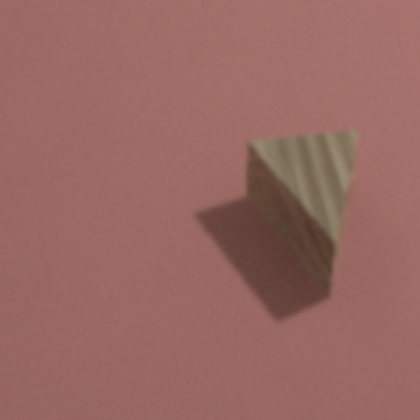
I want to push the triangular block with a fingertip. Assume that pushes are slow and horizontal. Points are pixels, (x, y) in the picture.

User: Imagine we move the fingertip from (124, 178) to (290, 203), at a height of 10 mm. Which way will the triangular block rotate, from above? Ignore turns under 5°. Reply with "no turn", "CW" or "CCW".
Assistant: CW
